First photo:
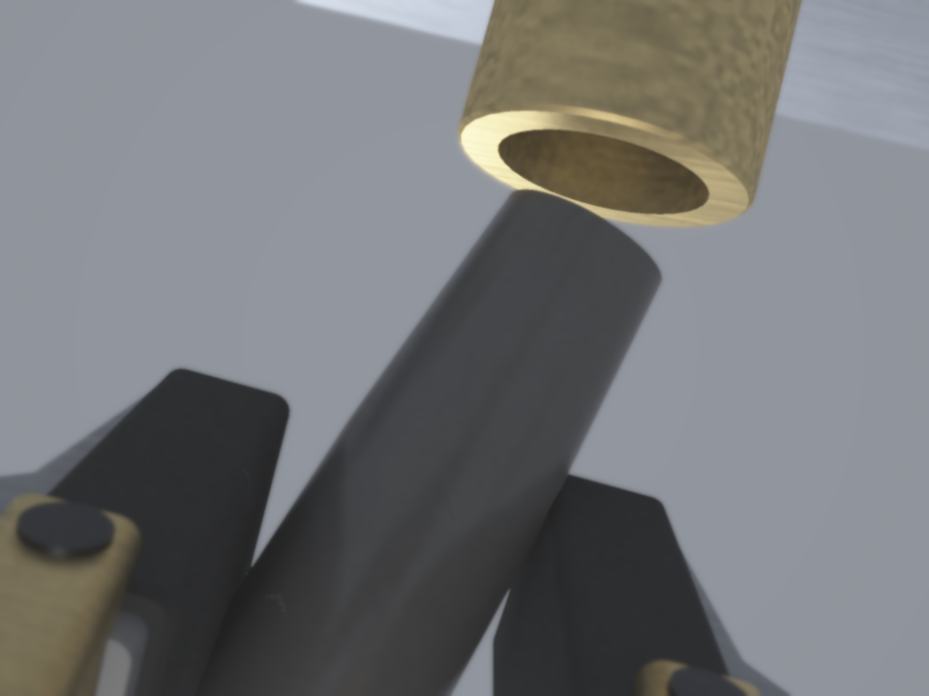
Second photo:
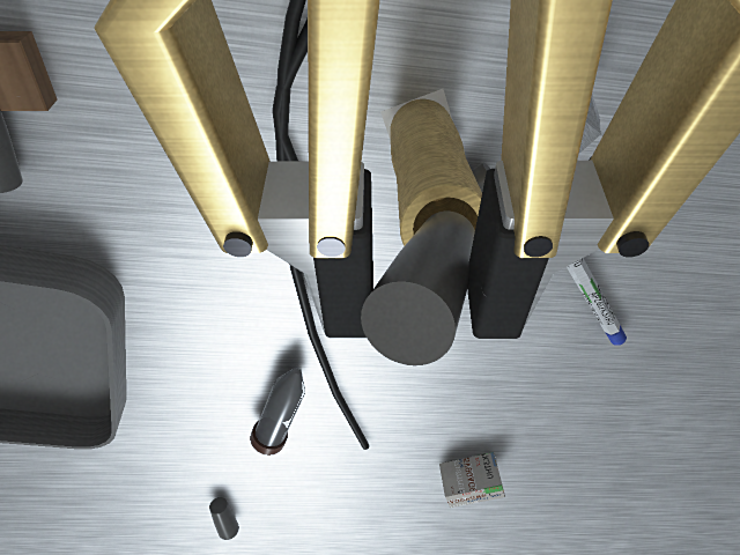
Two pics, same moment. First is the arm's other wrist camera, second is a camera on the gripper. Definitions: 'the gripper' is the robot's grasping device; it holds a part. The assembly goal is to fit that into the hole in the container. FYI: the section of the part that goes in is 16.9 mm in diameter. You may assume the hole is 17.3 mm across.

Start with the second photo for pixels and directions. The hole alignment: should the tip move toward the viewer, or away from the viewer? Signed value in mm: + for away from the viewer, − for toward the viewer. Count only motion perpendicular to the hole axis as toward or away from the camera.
0.1
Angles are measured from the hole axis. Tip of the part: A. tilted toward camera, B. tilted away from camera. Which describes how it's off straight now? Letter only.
B
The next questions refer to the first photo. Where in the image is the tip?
[583, 241]
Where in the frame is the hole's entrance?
[601, 175]
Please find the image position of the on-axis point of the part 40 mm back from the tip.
[313, 692]
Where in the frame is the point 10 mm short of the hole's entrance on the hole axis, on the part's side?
[570, 293]
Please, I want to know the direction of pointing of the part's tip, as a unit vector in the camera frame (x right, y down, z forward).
[0.51, -0.84, 0.17]
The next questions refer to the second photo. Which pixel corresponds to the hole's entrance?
[446, 228]
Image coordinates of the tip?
[448, 237]
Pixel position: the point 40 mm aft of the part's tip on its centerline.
[411, 315]
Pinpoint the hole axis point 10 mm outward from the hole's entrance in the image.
[450, 244]
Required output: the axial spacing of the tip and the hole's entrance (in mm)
5.7 mm
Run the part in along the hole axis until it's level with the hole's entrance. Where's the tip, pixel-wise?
[445, 228]
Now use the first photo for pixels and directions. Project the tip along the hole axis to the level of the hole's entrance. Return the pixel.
[601, 174]
